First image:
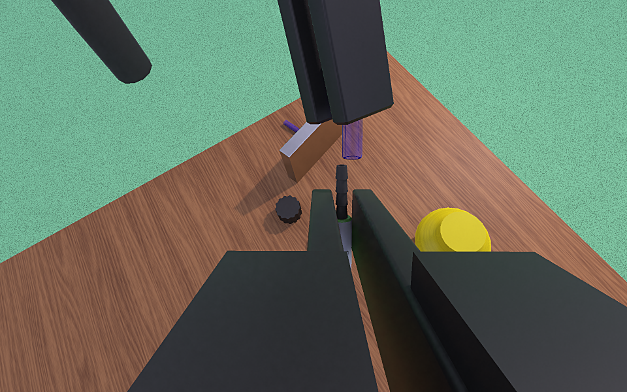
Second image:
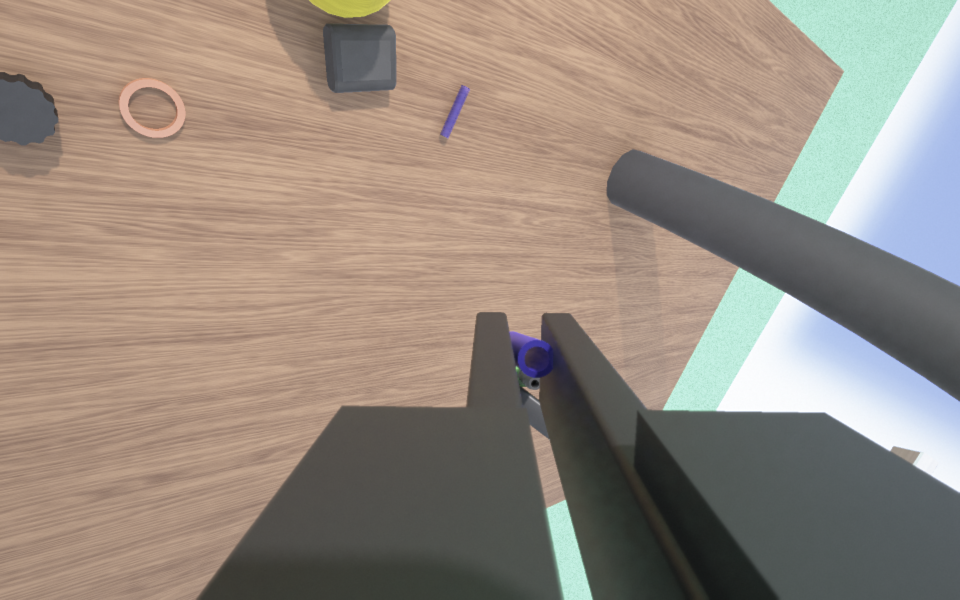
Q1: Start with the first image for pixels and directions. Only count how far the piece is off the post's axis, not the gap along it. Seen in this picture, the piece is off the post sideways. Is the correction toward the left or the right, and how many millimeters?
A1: Toward the left, 3.8 mm
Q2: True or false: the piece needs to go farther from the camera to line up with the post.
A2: False
